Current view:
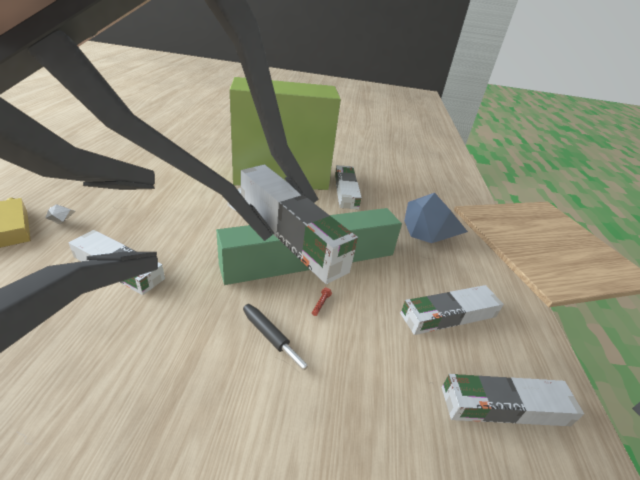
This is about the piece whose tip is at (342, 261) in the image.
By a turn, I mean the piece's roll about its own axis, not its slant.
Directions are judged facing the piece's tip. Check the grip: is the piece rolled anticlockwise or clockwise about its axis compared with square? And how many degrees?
Clockwise, 30.7°

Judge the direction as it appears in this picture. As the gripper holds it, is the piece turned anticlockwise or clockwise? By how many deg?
Clockwise, 30.7°

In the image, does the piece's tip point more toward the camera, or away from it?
Toward
